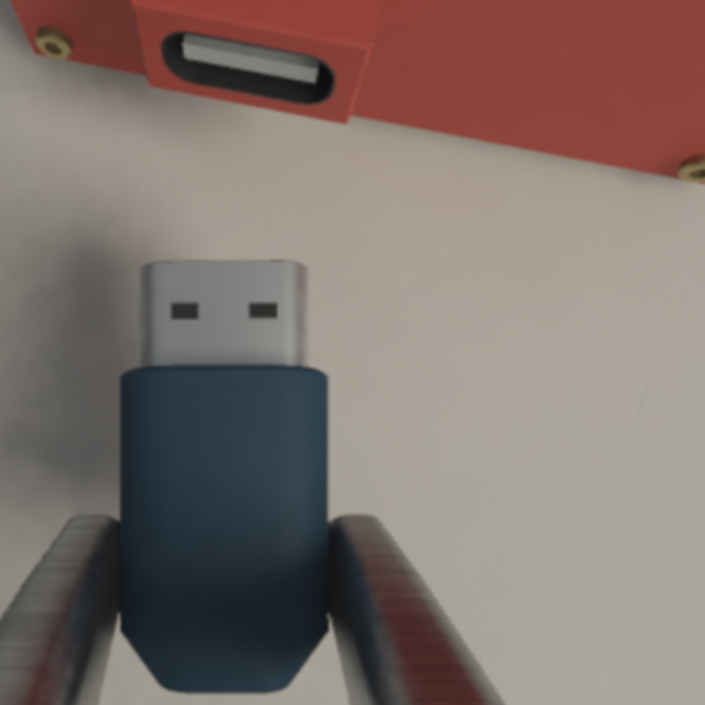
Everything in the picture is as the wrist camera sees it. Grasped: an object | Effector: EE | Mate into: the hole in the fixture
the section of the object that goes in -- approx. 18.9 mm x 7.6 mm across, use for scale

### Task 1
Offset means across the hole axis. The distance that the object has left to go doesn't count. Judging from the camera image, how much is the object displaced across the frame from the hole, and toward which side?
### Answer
2.3 mm toward the right

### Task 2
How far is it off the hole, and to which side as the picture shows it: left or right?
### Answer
2.3 mm to the right

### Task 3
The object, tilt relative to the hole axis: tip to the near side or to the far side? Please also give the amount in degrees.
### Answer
Near side, 1 degree

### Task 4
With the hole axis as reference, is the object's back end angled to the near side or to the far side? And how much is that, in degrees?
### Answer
Far side, 1 degree

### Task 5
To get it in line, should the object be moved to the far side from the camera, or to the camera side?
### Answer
To the camera side, 1.4 mm.

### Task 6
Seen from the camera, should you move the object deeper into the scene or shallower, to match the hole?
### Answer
Shallower

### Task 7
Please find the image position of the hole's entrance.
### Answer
(248, 70)

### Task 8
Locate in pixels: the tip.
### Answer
(223, 270)

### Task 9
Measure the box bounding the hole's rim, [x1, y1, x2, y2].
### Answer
[164, 34, 333, 102]

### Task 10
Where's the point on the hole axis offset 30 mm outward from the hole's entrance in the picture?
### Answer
(189, 329)

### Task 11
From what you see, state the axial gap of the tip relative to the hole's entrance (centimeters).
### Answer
2.23 cm

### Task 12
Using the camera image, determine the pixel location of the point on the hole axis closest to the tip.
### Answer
(204, 261)

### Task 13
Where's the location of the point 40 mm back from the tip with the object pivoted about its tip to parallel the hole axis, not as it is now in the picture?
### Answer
(144, 623)
